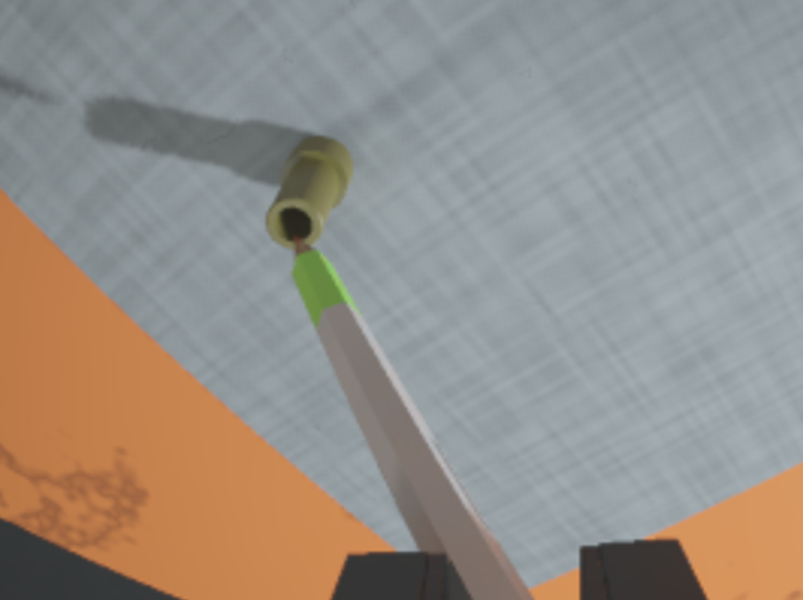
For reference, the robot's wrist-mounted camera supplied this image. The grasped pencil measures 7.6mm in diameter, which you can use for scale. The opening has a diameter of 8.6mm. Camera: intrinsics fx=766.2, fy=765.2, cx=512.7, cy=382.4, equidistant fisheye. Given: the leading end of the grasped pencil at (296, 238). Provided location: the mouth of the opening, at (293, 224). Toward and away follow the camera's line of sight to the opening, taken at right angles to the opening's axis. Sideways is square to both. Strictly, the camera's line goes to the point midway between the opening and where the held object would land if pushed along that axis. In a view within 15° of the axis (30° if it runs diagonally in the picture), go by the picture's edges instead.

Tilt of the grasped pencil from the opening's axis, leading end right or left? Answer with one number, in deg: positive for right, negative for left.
-16
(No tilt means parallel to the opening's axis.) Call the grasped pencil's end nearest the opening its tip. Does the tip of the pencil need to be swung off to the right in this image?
Yes.
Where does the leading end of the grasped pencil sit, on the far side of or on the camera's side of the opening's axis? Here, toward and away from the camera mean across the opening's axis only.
camera's side
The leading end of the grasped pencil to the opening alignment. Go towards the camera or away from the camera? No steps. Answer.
away
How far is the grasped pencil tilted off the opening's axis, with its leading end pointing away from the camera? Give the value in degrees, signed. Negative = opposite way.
+17
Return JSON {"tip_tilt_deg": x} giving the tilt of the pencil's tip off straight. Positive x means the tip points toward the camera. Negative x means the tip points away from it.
{"tip_tilt_deg": -17}
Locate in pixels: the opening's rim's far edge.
(286, 240)
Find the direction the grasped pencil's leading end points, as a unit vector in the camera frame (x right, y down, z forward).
[-0.40, -0.48, 0.78]
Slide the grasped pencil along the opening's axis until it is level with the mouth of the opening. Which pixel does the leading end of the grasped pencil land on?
(304, 220)
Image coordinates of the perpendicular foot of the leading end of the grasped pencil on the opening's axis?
(285, 243)
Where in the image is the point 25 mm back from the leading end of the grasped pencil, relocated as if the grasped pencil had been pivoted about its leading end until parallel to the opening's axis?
(268, 303)
